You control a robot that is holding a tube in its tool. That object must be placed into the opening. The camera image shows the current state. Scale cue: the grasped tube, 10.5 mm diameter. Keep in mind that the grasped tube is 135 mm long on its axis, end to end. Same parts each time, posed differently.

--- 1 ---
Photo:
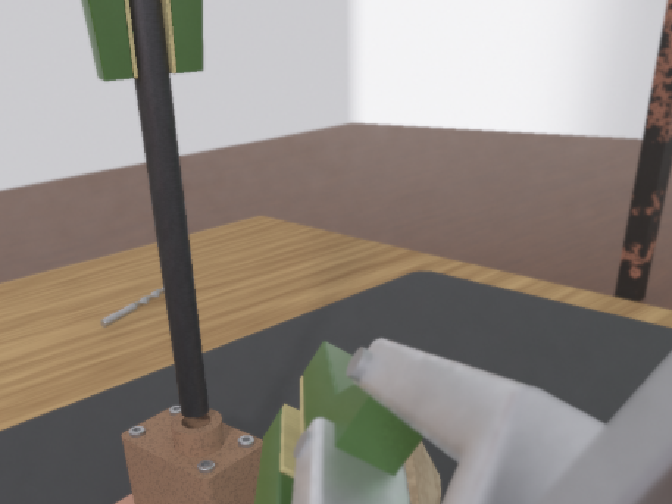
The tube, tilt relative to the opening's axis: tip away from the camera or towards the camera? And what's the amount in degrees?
0°
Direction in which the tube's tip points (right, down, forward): [0.08, 0.88, 0.46]

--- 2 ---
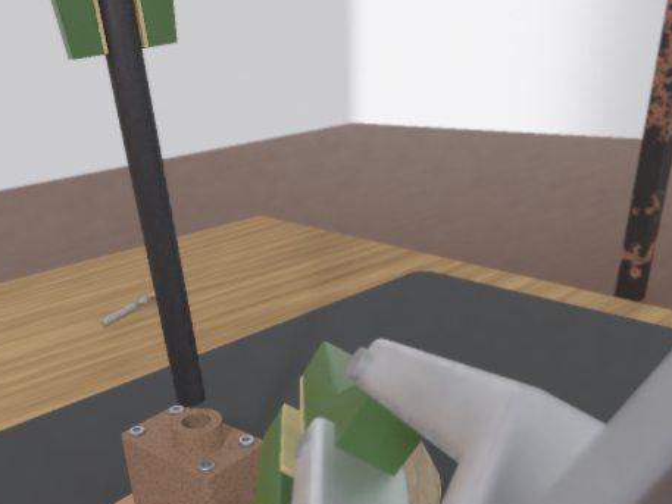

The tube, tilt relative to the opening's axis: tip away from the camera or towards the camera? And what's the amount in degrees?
Away, 1°
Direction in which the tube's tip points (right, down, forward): [0.14, 0.87, 0.48]
